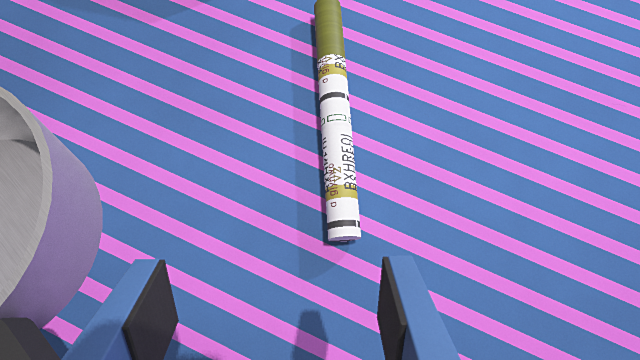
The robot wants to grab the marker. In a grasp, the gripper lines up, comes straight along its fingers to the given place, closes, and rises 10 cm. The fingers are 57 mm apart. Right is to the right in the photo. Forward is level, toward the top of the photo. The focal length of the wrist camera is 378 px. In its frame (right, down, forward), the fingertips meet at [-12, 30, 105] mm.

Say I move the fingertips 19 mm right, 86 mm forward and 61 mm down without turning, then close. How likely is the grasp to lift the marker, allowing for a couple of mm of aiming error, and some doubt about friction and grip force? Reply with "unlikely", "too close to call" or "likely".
too close to call

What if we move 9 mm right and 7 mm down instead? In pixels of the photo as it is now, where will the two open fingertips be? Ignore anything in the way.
[211, 291] and [405, 288]

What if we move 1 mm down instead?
[173, 290] and [378, 288]

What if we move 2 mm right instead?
[178, 290] and [384, 287]
